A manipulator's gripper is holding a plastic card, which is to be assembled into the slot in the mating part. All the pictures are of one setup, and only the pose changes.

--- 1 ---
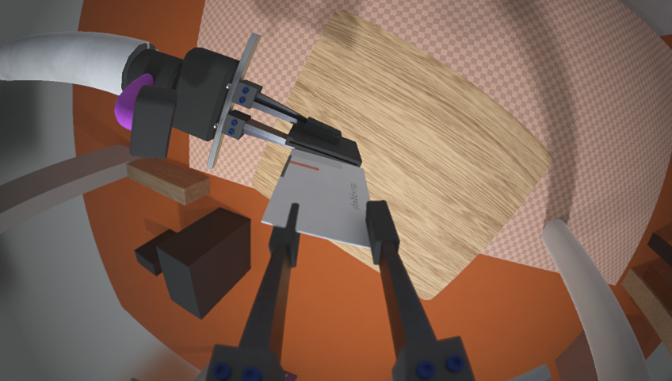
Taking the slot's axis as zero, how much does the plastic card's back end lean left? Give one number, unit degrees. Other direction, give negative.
1.9

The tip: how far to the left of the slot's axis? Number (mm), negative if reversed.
-3

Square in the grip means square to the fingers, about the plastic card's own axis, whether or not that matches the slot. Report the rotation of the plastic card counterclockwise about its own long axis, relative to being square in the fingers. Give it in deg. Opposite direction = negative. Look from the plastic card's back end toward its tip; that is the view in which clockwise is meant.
-18.4

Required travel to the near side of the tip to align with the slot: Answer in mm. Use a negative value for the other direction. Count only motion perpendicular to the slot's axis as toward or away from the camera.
1

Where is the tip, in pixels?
[328, 158]

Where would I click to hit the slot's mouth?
[324, 153]

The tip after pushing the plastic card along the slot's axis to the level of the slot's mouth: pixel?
[328, 154]

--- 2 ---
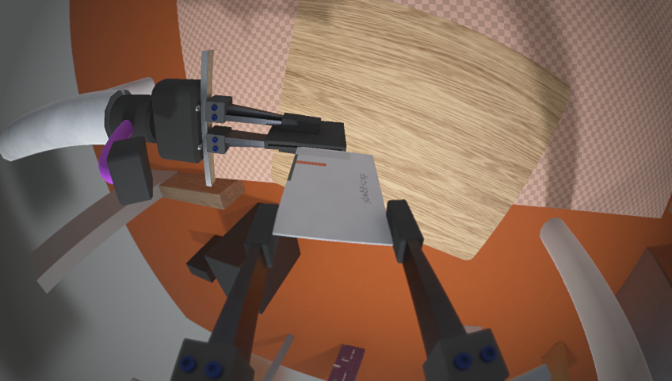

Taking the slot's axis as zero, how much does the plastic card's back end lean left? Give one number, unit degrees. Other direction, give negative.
1.6

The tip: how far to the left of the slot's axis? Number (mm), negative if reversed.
-22

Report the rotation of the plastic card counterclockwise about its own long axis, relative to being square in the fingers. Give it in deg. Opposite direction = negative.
-8.1

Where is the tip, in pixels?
[335, 150]

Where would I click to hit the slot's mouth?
[304, 147]

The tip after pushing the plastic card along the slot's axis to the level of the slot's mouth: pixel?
[335, 148]

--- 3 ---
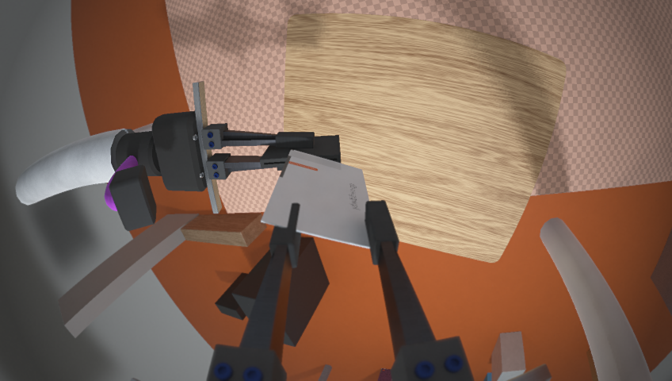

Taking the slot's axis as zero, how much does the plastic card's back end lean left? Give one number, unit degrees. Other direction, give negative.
0.3

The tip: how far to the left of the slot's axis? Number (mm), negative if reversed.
-19

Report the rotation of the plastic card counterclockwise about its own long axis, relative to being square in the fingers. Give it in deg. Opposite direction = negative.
-18.7

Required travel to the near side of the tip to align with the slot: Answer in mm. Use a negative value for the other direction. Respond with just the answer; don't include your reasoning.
-5

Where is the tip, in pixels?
[326, 159]

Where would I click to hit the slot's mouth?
[299, 161]

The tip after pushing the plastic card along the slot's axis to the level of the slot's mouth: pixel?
[327, 159]
